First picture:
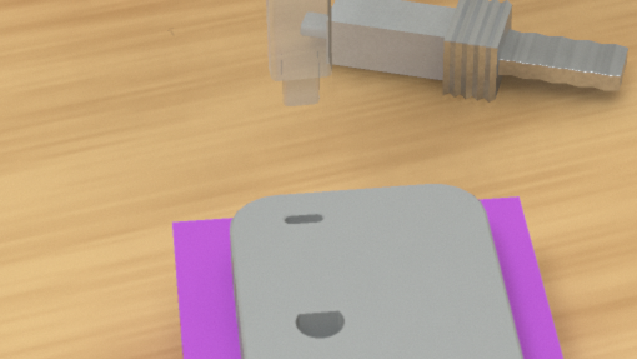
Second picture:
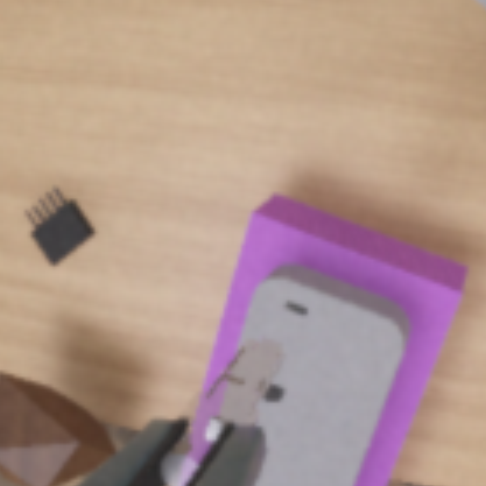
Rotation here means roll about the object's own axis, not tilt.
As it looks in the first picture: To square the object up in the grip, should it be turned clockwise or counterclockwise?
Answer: counterclockwise

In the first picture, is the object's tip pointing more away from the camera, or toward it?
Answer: away

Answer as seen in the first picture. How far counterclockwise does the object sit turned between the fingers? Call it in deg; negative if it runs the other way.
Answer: -18

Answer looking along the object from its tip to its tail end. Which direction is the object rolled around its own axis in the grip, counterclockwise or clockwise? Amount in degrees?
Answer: 18° counterclockwise

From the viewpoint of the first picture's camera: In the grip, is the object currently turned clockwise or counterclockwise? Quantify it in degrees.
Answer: 18° clockwise
